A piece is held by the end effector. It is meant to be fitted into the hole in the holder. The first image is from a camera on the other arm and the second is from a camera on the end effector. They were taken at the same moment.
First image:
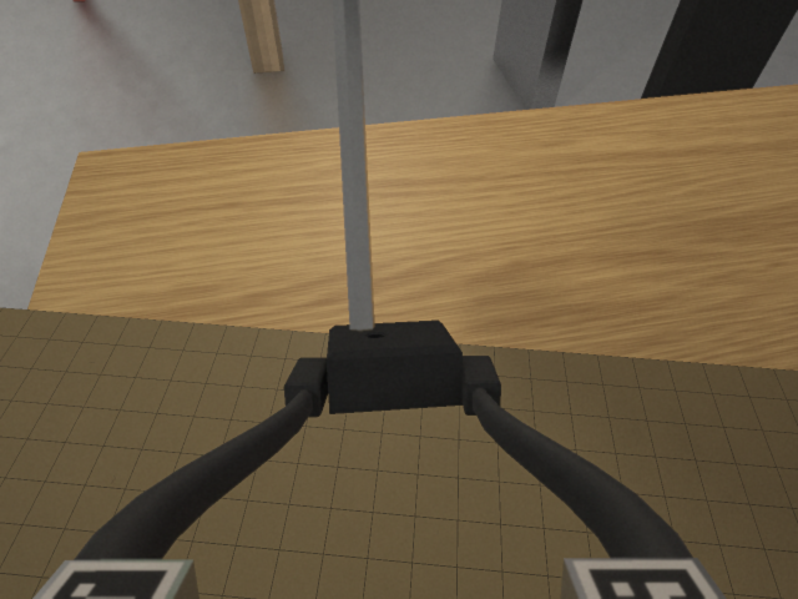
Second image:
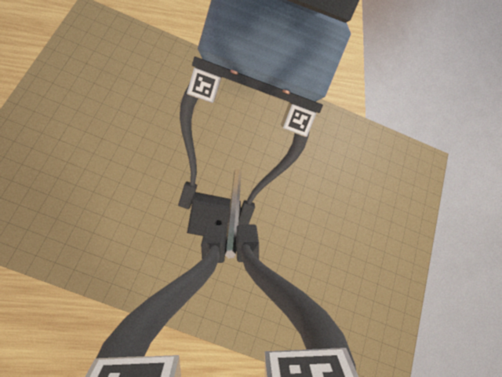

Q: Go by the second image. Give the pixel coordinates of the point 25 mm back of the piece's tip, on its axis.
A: (235,191)
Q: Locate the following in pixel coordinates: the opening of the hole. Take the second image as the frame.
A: (218,223)
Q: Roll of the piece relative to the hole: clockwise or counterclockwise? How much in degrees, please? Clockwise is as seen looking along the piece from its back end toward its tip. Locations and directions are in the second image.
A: Unclear from this view: somewhere between 1° clockwise and 38° counterclockwise. I'd look again from closer, or from another side.
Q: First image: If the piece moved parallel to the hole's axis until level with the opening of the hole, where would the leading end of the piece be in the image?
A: (365,407)
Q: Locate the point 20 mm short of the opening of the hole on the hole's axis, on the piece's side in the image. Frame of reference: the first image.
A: (373,262)
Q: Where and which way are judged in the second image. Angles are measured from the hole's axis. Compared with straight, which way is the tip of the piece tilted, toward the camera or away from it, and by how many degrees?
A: Toward the camera, 7°
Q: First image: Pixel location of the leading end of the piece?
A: (362,329)
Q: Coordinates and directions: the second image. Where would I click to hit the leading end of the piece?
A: (237,171)
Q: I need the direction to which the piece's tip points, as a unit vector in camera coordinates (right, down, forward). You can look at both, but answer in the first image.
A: [0.04, 0.99, 0.11]
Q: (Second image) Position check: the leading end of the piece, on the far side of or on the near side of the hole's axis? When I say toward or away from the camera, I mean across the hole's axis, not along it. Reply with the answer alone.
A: Near side
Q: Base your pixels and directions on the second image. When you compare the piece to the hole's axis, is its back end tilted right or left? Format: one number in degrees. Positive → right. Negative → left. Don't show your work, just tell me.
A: 0
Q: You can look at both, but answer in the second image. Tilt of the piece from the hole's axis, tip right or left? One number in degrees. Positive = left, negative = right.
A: 0
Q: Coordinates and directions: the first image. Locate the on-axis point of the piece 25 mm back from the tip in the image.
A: (355,187)
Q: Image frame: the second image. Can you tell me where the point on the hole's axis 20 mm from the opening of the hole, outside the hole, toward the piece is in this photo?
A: (216,237)
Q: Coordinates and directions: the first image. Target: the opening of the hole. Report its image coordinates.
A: (375,334)
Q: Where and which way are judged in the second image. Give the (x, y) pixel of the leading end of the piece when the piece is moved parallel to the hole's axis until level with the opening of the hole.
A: (238,164)
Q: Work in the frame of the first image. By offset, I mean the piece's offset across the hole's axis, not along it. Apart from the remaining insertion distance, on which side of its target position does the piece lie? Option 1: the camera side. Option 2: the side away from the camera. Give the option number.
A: 1
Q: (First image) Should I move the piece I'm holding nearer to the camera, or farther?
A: I should move it farther.
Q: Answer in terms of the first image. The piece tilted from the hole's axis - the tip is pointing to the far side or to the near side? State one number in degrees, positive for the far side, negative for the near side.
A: -7
